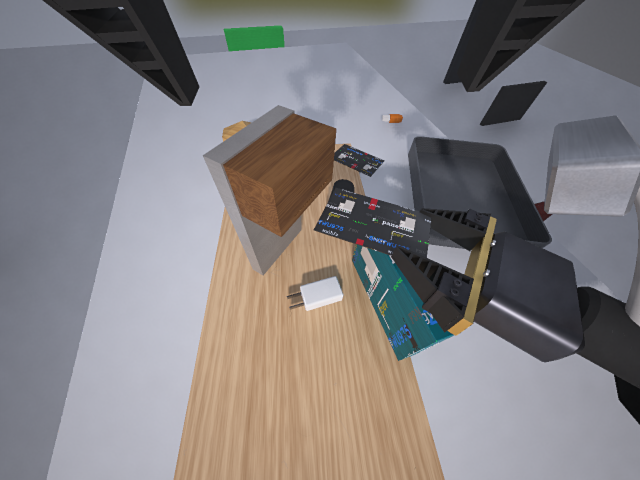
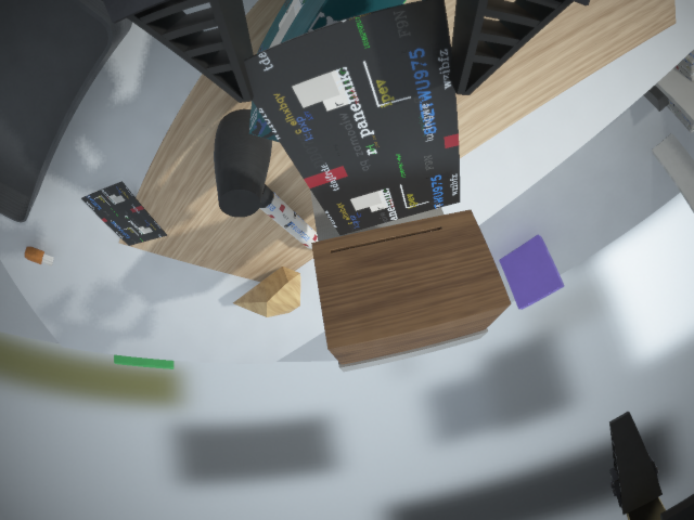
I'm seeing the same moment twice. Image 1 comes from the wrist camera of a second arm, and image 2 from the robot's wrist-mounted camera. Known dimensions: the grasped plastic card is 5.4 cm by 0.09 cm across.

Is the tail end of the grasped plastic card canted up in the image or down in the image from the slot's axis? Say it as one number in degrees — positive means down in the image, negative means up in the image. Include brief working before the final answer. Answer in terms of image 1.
Tip at (325, 207)
50 mm back along its center line: (383, 224)
If it were straight, that would be at (380, 232)
The difference has a component of 8.8 px up in the image
At about 1.27 px/mm, that's 8.8 / 1.27 = 6.9 mm
Its tail end leans asin(6.9 / 50) = 8° that way, so its tip points down in the image
Answer: -8
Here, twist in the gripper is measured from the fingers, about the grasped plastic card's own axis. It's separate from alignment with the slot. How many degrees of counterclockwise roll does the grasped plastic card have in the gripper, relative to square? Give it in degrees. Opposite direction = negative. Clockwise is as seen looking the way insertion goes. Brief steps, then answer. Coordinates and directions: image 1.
Across its tip, its midline runs from (314, 228) to (334, 188)
Square in the fingers, that would run from (314, 225) to (334, 191)
So it's rolled about 8° counterclockwise
Answer: 8
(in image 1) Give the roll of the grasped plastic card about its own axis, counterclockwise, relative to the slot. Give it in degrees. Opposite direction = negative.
-3
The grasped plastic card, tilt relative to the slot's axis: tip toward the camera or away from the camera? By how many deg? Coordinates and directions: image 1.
7 degrees toward
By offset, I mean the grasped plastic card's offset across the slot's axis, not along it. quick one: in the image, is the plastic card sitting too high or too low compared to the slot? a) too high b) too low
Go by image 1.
b
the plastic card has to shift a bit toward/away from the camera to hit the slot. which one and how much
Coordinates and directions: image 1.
away, 4.2 mm
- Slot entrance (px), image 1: (312, 196)
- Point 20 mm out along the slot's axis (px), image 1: (332, 205)
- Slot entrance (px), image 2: (387, 239)
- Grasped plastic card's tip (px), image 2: (399, 218)
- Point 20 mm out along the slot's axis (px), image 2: (386, 214)
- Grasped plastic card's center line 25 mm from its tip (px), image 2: (388, 181)
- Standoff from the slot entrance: 16.3 mm
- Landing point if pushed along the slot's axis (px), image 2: (399, 238)
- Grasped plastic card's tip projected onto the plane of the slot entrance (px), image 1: (309, 199)
